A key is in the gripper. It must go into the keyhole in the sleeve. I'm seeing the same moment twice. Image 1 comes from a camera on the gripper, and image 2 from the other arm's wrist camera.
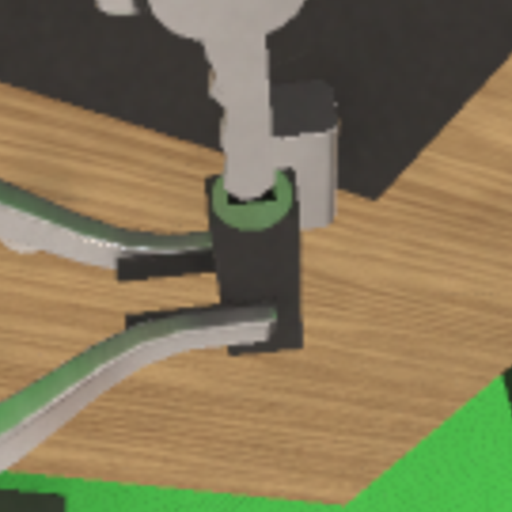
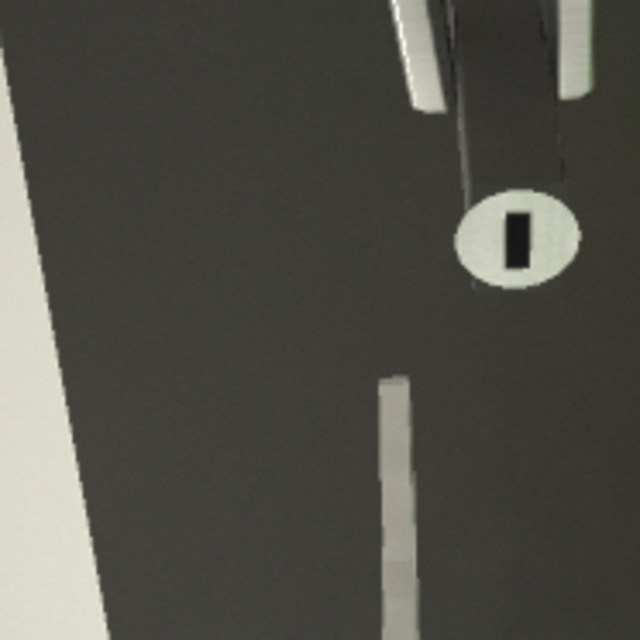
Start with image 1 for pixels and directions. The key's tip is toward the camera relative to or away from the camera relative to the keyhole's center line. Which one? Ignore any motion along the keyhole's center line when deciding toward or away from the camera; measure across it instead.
Toward
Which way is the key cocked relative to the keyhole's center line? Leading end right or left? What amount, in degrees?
0 deg
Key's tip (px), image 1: [248, 191]
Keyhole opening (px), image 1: [251, 196]
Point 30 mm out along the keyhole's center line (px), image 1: [240, 69]
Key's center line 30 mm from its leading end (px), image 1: [233, 44]
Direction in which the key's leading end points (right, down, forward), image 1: [0.05, 0.35, 0.94]
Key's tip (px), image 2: [395, 385]
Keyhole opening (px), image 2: [517, 241]
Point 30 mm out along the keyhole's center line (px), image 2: [543, 459]
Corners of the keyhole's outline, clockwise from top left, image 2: [504, 212], [532, 211], [529, 268], [504, 269]
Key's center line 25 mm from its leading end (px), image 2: [400, 599]
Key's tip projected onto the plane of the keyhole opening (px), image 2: [389, 241]
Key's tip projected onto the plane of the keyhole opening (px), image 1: [255, 266]
